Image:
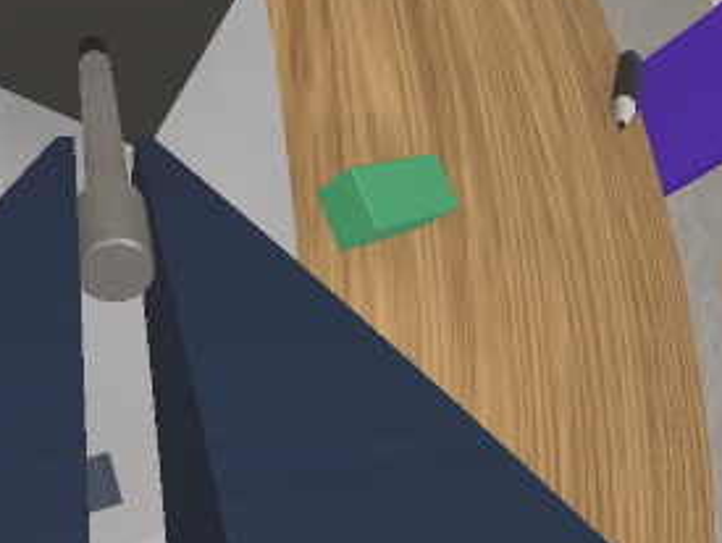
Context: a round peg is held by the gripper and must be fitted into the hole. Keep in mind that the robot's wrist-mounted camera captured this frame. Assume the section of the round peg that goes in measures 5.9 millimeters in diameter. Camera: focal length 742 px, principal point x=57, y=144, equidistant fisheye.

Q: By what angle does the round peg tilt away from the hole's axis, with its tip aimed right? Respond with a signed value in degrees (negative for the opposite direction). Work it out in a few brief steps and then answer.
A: Tip at x=94, y=64
50 mm back along its center line: x=108, y=192
If it were straight, that would be at x=108, y=193
The difference has a component of 0.4 px left
At about 7.58 px/mm, that's 0.4 / 7.58 = 0.1 mm
Its back end leans asin(0.1 / 50) = 0° that way
So: 0
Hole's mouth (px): x=92, y=50
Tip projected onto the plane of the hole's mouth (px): x=92, y=50
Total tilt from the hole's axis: 0°
